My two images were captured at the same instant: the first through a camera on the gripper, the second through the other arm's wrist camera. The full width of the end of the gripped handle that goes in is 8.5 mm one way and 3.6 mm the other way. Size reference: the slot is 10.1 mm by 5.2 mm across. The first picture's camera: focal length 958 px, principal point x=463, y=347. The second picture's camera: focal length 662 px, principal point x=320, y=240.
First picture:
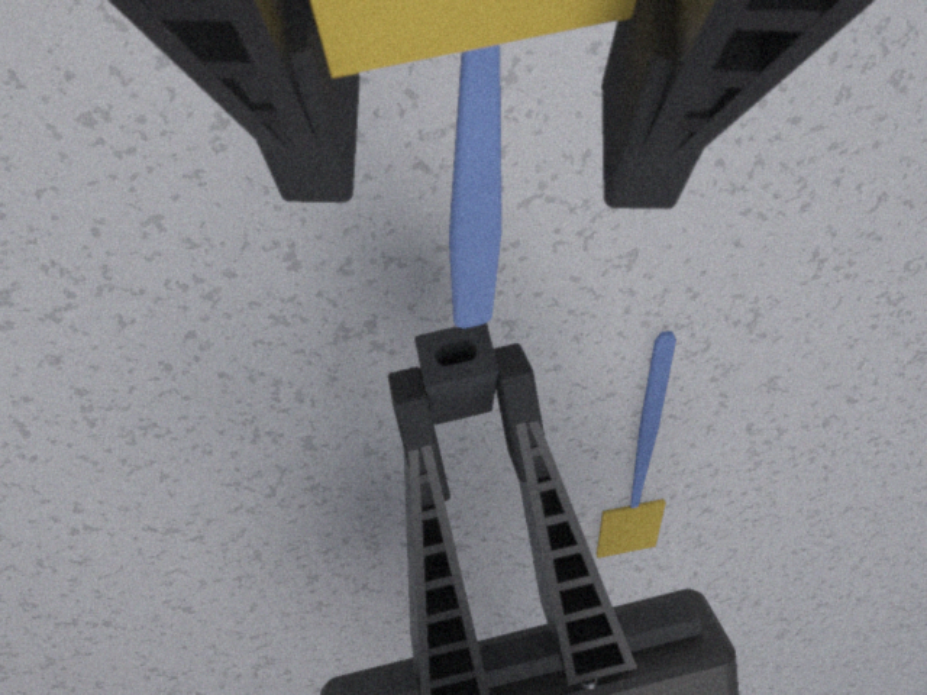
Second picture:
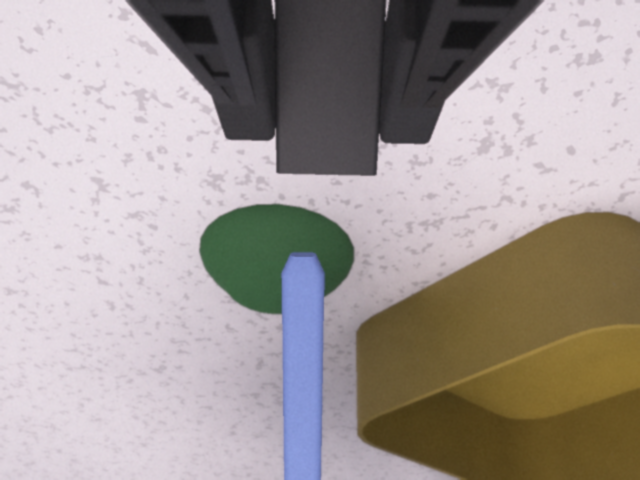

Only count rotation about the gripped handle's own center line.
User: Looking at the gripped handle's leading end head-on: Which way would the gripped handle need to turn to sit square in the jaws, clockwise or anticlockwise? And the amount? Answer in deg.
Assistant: 14° anticlockwise
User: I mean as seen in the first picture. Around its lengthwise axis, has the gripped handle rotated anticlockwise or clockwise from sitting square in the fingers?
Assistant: anticlockwise
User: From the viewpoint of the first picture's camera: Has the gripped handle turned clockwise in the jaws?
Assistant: no
